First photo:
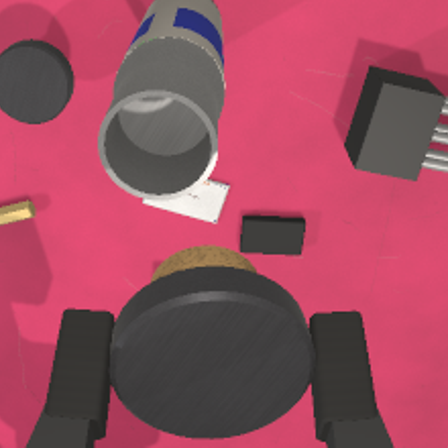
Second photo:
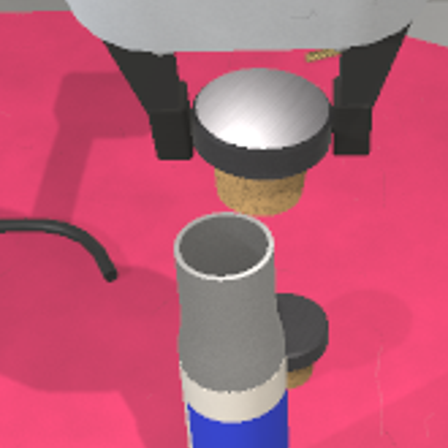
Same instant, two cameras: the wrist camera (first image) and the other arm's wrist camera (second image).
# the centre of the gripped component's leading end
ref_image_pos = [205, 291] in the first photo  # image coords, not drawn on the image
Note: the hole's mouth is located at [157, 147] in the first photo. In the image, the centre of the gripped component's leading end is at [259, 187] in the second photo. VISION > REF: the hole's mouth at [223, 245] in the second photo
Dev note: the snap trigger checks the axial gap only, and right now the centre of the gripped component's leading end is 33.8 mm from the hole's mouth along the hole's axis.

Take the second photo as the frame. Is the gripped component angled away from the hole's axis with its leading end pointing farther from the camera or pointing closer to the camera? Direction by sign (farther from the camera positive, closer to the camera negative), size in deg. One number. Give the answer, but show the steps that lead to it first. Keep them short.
Leading end at [259, 187]
20 mm back along its center line: [262, 122]
If it were straight, that would be at [256, 122]
The difference has a component of 0.5 px closer to the camera
At about 2.59 px/mm, that's 0.5 / 2.59 = 0.2 mm
Its rear end leans asin(0.2 / 20) = 1° that way, so its leading end points farther from the camera
So: 1
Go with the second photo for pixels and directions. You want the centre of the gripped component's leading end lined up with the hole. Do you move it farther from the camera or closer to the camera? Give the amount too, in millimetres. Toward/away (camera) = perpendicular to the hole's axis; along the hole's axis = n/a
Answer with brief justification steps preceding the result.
The second photo: leading end at [259, 187], hole at [223, 245]
The first photo: leading end at [205, 291], hole at [157, 147]
Let g be the gap along the axis, d the offset away from the second photo's camera, and s the offset to the right in the second photo
s ≈ 10.2 mm
In the second photo it looks 13.3 mm out along the axis: 0.74 g + 0.68 d - 0.01 s = 13.3
In the first photo it looks 25.5 mm out along the axis: 0.39 g - 0.89 d - 0.25 s = 25.5
Solving: g = 33.6 mm, d = -16.8 mm
So: 16.8 mm farther
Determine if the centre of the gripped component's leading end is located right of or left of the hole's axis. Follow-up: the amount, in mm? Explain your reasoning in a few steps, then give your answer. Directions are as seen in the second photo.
Leading end at [259, 187], hole at [223, 245]
Gap along the axis ≈ 33.8 mm
Pushed straight in, it lands at [264, 286]
Its miss has a component of 38.2 px right
Scale that way ≈ 3.75 px/mm
Offset = 38.2 / 3.75 = 10.2 mm
So: 10.2 mm right
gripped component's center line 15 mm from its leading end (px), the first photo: [210, 339]
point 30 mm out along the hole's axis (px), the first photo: [144, 207]
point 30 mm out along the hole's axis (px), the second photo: [217, 159]
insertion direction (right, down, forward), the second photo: [0.03, 0.76, 0.65]
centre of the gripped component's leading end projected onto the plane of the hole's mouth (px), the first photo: [207, 210]
